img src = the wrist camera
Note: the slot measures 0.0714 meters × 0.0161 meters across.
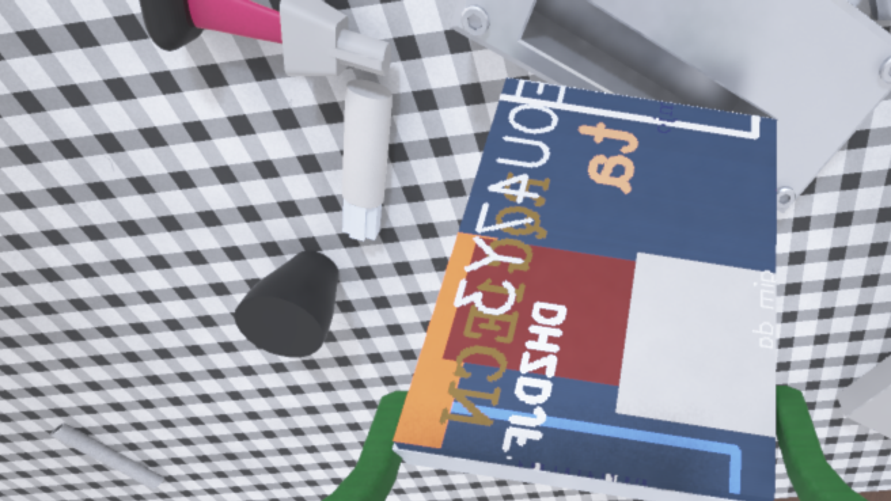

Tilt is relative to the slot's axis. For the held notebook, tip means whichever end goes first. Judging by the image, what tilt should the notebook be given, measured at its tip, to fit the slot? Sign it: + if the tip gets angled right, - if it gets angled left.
-12°

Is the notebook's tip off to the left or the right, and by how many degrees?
The right, 12°

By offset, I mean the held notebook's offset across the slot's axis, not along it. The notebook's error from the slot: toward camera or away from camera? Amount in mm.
Away from camera, 3 mm.

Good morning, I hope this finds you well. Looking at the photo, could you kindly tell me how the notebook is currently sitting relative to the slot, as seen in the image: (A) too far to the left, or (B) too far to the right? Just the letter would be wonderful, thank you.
A

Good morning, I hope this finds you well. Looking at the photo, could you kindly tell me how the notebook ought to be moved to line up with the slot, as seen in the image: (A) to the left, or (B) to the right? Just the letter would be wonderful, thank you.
B

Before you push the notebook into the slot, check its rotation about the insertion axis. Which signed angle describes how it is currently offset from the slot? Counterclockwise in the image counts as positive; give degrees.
+24°

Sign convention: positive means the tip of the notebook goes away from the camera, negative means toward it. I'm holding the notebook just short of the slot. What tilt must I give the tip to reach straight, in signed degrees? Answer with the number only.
18

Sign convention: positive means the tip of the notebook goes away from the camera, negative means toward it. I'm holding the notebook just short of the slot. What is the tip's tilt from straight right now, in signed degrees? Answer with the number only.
-18

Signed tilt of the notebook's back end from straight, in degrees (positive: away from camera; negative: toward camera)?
+18°

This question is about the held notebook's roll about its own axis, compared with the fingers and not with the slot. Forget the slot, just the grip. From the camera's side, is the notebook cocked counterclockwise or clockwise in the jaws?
clockwise
